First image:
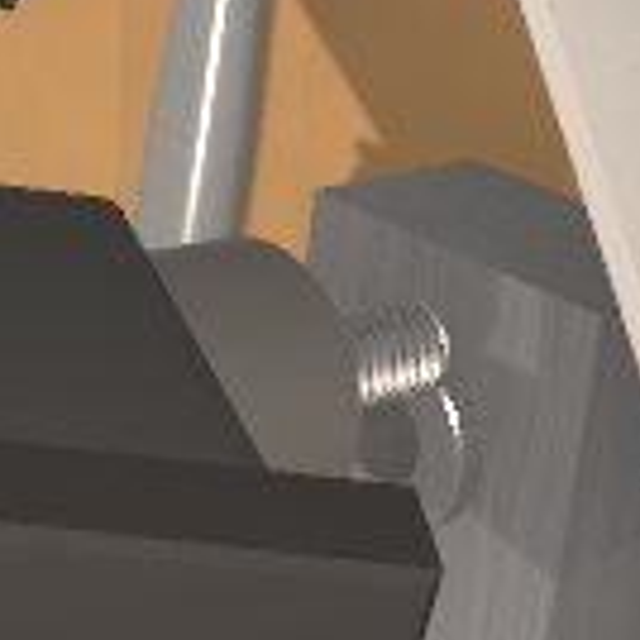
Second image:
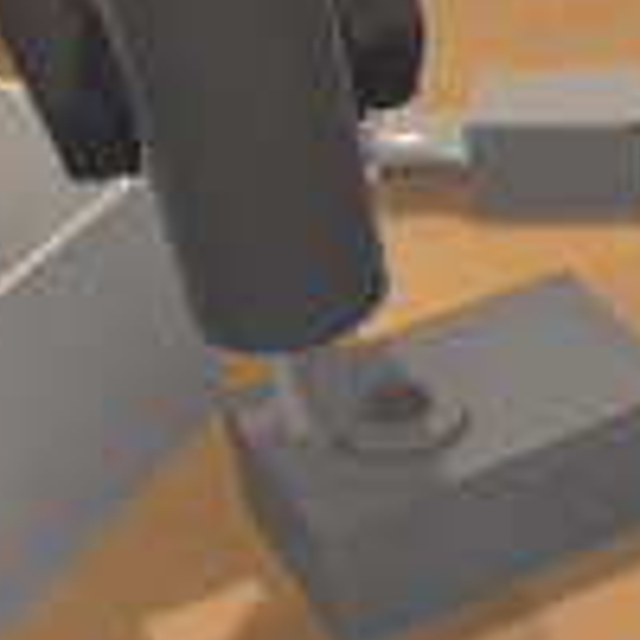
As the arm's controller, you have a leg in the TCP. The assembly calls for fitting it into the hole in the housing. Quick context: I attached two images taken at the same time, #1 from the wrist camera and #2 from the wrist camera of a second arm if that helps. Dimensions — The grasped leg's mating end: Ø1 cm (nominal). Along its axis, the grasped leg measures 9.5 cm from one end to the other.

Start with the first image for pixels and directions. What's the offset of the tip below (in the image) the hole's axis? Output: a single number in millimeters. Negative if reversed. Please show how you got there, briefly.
Tip at (415, 345), hole at (381, 434)
Gap along the axis ≈ 0.3 mm
Pushed straight in, it lands at (417, 344)
Its miss has a component of 76.7 px up in the image
Scale that way ≈ 10.02 px/mm
Offset = 76.7 / 10.02 = 7.7 mm
So: -7.7
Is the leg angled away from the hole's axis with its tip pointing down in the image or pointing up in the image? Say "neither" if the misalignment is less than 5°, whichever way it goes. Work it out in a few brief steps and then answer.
Tip at (415, 345)
20 mm back along its center line: (265, 378)
If it were straight, that would be at (265, 386)
The difference has a component of 7.0 px up in the image
At about 10.77 px/mm, that's 7.0 / 10.77 = 0.6 mm
Its back end leans asin(0.6 / 20) = 2° that way, so its tip points down in the image
So: neither
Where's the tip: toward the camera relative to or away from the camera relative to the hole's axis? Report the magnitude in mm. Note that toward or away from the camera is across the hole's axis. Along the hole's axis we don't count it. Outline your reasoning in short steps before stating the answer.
The first image: tip at (415, 345), hole at (381, 434)
The second image: tip at (319, 417), hole at (397, 402)
Let g be the gap along the axis, d the offset away from the first image's camera, and s the offset downward in the first image
s ≈ -7.7 mm
In the first image it looks -5.9 mm out along the axis: 0.74 g + 0.68 d + 0.02 s = -5.9
In the second image it looks -0.5 mm out along the axis: 0.8 g - 0.34 d + 0.49 s = -0.5
Solving: g = 0.3 mm, d = -8.8 mm
So: toward, 8.8 mm
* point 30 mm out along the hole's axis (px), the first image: (154, 503)
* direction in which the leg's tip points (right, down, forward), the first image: [0.82, -0.11, 0.56]
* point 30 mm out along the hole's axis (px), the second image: (369, 218)
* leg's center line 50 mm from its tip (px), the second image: (239, 90)
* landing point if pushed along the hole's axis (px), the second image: (319, 419)
